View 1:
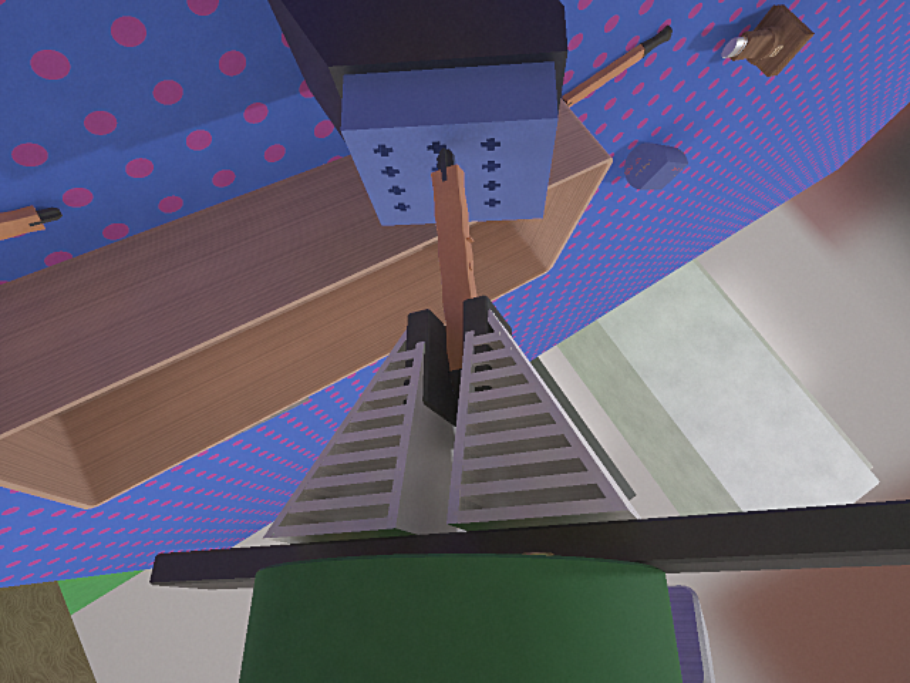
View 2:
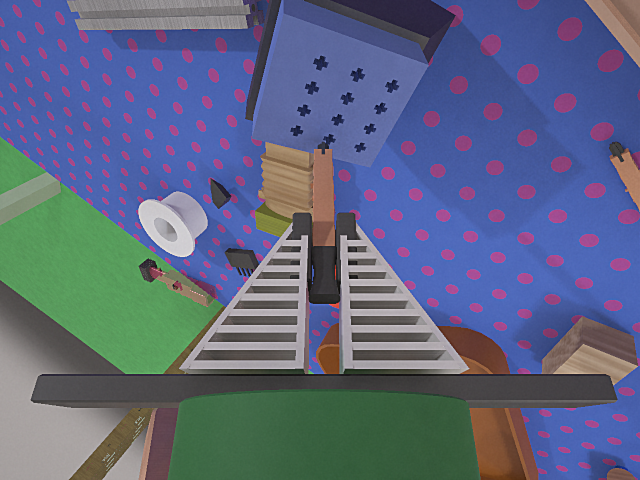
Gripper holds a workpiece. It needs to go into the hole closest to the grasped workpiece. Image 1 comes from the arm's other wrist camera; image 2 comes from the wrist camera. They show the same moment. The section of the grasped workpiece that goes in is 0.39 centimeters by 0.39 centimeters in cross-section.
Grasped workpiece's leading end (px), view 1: (445, 150)
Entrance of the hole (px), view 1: (436, 147)
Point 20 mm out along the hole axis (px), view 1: (436, 227)
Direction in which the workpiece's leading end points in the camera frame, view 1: [-0.09, -0.97, 0.24]
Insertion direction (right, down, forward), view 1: [-0.01, -0.97, 0.26]
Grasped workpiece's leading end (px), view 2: (323, 144)
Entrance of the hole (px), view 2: (329, 139)
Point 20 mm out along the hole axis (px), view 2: (334, 177)
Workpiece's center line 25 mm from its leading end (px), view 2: (323, 190)
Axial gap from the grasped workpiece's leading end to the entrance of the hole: 1.9 mm
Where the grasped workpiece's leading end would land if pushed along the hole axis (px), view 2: (322, 141)
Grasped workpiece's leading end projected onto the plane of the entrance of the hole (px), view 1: (445, 143)
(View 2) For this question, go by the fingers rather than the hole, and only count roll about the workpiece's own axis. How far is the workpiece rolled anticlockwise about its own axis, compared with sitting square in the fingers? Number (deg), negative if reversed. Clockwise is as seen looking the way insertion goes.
+1
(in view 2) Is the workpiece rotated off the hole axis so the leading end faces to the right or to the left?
Right
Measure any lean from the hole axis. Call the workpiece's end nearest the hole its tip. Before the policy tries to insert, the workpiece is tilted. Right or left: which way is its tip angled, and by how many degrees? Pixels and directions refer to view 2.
Right, 3 degrees
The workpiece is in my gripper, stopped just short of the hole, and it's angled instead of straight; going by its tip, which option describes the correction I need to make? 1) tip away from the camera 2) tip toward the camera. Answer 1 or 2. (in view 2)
2
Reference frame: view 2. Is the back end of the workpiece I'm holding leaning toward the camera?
Yes.
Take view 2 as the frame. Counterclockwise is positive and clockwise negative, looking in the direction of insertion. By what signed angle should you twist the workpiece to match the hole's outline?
-20°
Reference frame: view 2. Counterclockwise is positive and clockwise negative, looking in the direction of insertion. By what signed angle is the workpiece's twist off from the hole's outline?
+20°
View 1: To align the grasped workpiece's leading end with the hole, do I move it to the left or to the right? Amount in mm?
1.9 mm left
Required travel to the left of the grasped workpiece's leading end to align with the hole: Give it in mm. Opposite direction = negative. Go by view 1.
+1.9
